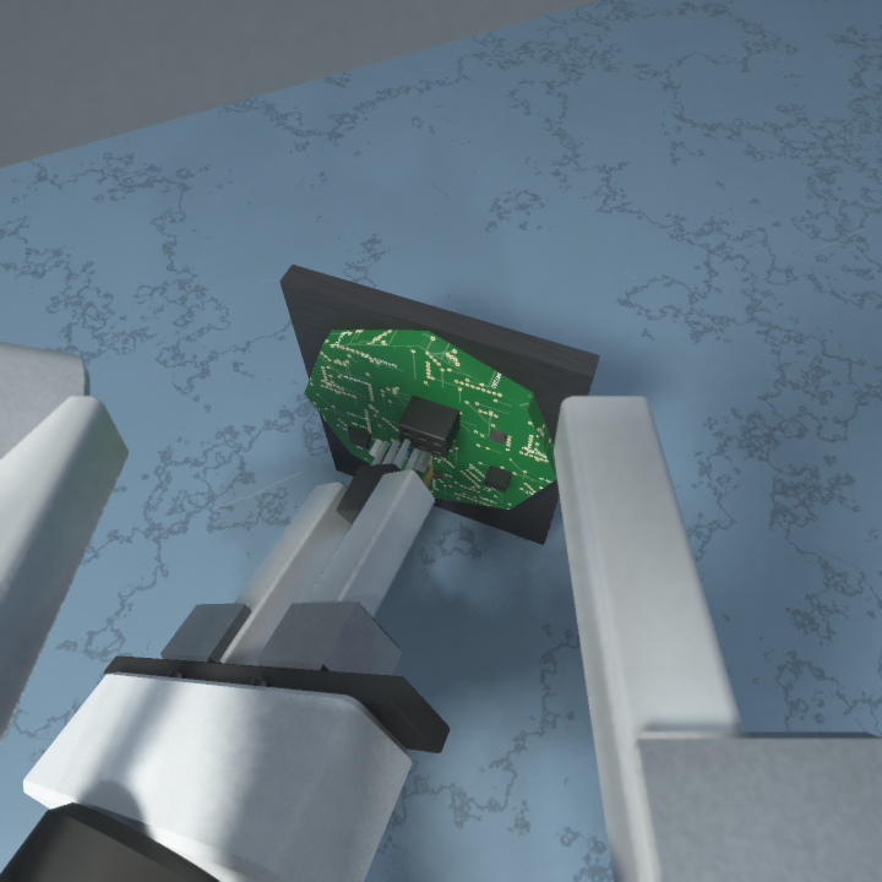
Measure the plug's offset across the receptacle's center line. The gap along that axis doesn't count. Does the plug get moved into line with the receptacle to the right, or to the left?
right
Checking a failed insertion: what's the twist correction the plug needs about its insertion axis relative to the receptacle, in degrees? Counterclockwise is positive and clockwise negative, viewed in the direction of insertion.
-36.8°
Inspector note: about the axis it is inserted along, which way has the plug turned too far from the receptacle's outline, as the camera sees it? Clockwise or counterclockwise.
counterclockwise
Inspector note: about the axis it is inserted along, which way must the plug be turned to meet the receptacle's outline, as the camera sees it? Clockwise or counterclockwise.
clockwise
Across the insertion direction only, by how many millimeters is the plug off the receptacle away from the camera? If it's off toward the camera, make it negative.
+7.3 mm
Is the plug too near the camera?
No
